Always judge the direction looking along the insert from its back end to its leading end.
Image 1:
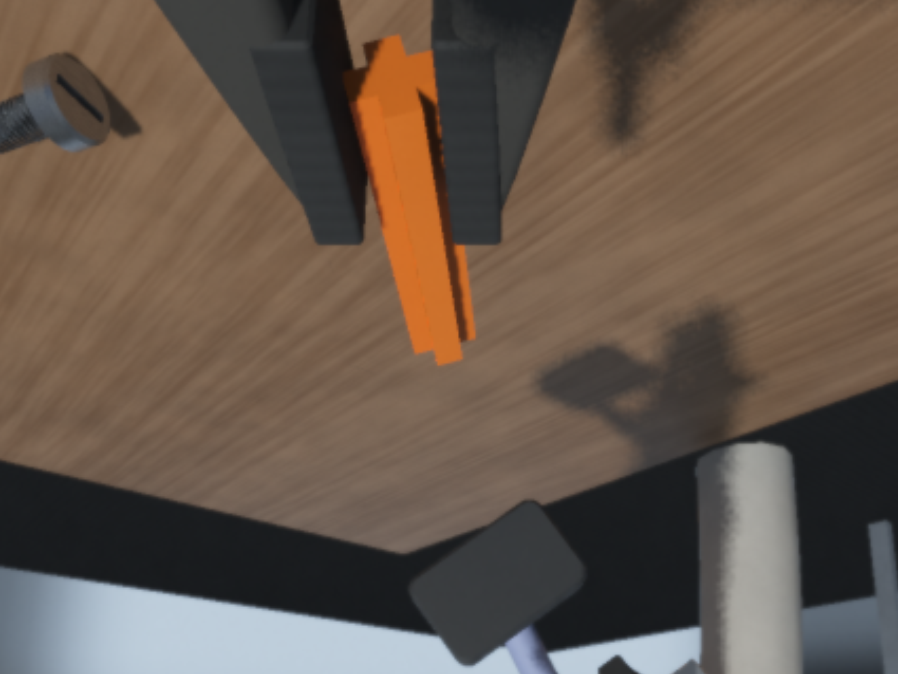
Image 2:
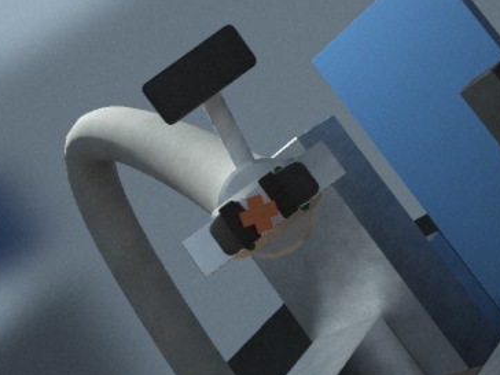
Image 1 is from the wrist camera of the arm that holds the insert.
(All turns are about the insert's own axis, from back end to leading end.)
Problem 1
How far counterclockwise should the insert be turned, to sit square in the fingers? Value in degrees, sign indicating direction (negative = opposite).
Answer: -16
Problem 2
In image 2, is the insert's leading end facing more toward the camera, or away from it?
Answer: Toward
